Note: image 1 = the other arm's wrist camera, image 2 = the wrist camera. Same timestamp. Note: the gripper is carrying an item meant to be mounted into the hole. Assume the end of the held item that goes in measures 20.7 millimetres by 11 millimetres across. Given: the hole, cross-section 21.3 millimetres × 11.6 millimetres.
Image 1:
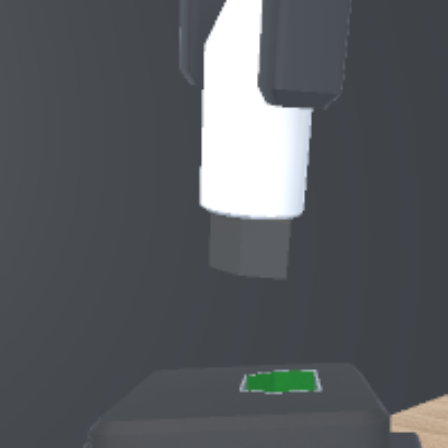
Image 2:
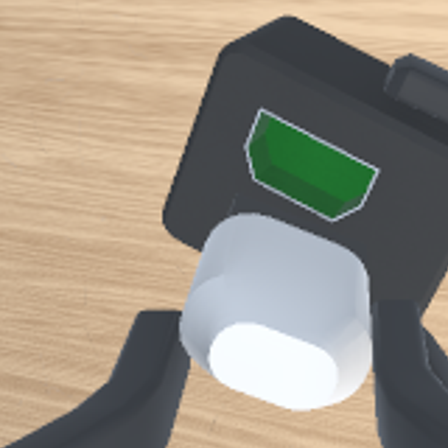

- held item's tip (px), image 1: [250, 258]
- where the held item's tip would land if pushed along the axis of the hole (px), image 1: [256, 387]
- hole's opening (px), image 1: [280, 381]
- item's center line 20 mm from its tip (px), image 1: [258, 118]
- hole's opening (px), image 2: [306, 170]
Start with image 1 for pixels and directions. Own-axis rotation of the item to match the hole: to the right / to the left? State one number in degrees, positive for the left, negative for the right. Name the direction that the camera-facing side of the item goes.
0
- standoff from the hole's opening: 19.7 mm
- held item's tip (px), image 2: [288, 249]
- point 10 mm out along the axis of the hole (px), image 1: [277, 319]
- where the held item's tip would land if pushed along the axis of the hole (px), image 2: [327, 203]
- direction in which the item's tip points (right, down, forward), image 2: [-0.02, -0.40, 0.92]
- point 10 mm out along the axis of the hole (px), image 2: [286, 190]
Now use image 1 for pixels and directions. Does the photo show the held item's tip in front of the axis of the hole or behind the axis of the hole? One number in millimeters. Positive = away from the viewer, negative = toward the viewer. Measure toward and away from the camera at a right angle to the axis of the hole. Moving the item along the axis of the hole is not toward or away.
-5.4
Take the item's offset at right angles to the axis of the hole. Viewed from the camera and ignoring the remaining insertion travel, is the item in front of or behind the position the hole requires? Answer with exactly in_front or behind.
in_front
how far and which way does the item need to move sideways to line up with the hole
3.8 mm right
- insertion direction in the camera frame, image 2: [0.26, -0.39, 0.88]
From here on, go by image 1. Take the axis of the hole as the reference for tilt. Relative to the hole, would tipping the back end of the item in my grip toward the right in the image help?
No
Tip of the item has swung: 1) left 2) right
1
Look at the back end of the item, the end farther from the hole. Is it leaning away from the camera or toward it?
Toward it
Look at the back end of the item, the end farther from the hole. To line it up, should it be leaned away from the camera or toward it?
Away
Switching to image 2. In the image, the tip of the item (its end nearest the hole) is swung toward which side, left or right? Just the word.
left
